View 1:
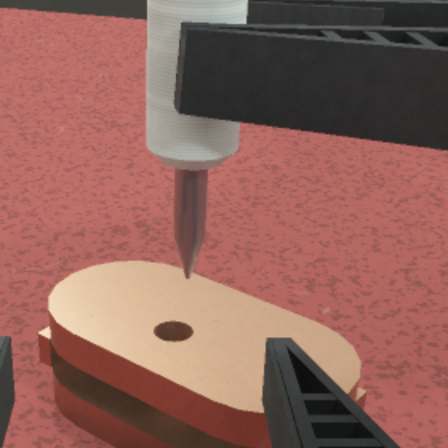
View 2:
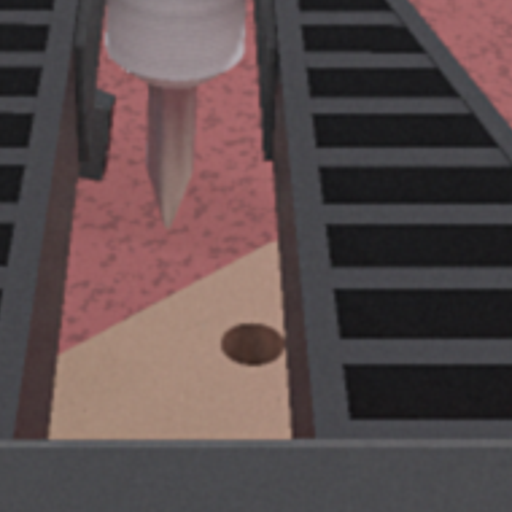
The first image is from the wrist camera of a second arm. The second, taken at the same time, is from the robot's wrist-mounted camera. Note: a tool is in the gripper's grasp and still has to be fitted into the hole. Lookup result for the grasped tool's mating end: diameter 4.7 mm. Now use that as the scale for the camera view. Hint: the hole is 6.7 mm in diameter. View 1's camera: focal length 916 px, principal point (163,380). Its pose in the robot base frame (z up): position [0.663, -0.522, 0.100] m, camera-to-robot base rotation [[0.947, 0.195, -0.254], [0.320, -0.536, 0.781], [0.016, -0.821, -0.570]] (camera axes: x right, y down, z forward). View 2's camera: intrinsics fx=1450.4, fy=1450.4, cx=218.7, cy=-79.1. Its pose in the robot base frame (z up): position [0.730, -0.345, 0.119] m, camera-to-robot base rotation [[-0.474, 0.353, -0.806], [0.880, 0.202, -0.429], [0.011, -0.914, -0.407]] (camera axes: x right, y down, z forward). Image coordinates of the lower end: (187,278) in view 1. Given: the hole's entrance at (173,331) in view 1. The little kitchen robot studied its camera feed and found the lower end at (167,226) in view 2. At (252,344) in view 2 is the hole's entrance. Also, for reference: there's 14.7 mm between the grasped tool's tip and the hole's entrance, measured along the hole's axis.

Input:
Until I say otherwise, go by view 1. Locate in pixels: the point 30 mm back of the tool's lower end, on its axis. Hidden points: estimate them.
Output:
(194,73)

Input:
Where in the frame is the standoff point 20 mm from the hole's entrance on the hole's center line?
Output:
(176,220)

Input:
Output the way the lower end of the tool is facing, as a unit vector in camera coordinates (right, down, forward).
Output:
[-0.02, 0.84, 0.54]

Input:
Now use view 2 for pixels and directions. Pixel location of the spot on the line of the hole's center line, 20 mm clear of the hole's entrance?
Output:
(256,179)

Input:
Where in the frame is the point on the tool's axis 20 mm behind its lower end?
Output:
(174,48)

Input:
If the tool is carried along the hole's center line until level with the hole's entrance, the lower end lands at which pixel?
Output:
(168,345)

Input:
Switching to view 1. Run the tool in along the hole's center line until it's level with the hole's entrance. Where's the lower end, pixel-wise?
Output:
(184,359)

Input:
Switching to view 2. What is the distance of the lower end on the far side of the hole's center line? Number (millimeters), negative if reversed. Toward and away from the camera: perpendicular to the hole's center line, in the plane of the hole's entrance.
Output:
0

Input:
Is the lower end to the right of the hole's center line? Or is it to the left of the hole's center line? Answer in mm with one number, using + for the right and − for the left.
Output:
-9

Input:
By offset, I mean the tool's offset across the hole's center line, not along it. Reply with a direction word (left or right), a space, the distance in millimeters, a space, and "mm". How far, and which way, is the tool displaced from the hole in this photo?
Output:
left 9 mm

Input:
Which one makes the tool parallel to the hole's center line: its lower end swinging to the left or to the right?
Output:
right

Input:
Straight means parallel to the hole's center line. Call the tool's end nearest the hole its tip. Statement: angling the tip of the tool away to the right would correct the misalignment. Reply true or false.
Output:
true

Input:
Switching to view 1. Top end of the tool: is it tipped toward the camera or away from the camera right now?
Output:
away

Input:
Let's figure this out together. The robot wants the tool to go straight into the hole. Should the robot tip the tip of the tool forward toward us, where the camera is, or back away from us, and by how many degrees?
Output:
Back away from us, 2.1 degrees.
